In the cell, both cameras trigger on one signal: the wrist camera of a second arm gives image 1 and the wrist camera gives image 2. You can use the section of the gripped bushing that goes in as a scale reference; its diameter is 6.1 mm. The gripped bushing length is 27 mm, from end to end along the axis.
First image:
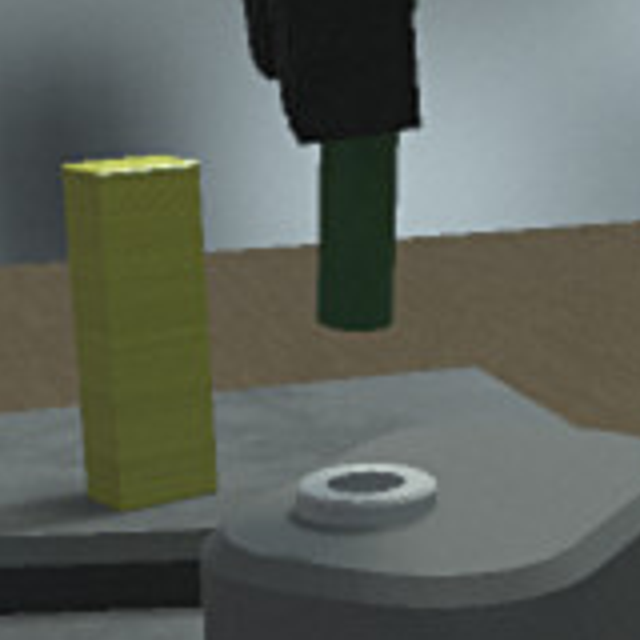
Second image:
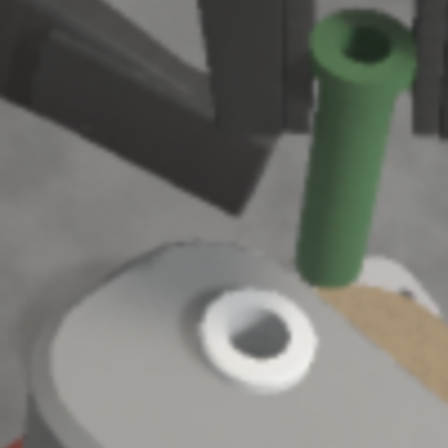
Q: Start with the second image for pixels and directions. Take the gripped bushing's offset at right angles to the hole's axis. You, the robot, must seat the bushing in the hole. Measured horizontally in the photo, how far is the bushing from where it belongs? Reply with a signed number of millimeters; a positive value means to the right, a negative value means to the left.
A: +4.1 mm

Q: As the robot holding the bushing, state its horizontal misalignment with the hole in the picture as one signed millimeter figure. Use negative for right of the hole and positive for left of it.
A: -4.1 mm

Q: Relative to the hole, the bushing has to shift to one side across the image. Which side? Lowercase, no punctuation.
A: left

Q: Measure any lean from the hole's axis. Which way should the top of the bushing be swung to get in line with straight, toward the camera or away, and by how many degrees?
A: Away from the camera, 3°

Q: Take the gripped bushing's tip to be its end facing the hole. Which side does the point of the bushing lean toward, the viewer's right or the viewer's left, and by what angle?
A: The viewer's right, 6°

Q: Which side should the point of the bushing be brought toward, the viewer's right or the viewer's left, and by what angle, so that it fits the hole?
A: The viewer's left, 6°

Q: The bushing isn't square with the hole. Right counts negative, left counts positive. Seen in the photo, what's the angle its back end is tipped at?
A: 6°
